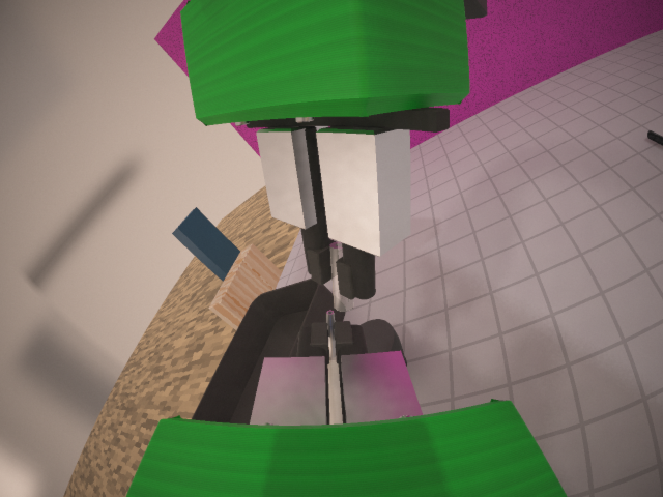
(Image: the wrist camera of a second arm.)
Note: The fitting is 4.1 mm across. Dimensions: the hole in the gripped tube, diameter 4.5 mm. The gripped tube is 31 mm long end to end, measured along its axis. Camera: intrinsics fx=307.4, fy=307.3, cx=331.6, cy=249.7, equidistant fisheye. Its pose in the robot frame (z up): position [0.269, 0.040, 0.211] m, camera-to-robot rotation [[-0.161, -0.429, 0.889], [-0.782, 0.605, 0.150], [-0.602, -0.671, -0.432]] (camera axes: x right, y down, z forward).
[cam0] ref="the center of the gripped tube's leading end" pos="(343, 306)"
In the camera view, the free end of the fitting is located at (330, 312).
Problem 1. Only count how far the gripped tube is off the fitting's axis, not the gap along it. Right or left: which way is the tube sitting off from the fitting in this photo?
right
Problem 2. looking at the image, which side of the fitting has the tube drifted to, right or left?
right
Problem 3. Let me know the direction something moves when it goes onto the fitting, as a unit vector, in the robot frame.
[0.00, 0.58, -0.82]
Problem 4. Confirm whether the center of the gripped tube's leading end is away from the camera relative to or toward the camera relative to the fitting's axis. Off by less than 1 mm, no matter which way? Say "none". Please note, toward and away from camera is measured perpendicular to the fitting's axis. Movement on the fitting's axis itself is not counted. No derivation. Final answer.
Away
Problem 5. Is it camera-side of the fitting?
No.
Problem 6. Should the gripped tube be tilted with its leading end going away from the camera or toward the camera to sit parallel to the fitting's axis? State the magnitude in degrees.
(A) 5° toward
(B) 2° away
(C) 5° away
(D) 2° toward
C
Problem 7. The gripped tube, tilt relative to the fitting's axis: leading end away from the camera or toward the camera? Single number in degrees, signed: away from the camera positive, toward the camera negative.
-5
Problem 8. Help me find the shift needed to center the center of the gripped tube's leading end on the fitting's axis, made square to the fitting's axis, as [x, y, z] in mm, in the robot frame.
[-1.8, 5.5, 3.9]
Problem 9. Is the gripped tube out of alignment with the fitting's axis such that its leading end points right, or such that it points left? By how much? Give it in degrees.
1° right
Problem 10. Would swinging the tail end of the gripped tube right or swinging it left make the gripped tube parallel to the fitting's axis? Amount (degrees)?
1° right
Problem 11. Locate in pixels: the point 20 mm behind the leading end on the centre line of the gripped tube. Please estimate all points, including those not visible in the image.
(341, 267)
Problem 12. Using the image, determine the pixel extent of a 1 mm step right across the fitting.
2.2
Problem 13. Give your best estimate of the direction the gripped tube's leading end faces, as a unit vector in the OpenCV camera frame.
[0.06, 0.93, 0.36]
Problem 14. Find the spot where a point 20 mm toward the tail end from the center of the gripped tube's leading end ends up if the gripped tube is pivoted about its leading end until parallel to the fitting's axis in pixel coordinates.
(343, 269)
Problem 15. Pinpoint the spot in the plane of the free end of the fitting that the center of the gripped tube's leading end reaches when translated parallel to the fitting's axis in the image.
(343, 308)
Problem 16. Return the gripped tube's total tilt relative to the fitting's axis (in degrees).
5
